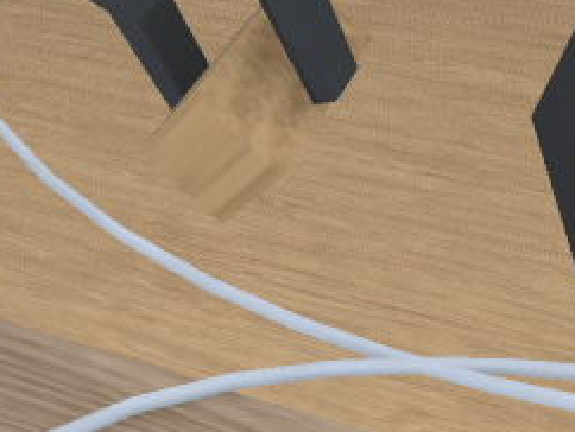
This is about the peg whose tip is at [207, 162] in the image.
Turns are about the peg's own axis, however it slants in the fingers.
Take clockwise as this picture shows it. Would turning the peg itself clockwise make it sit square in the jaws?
yes
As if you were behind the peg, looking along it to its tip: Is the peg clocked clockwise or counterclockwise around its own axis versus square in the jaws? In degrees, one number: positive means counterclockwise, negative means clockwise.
-27
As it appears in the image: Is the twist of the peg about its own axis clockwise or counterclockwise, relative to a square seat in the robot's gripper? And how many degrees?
27° counterclockwise
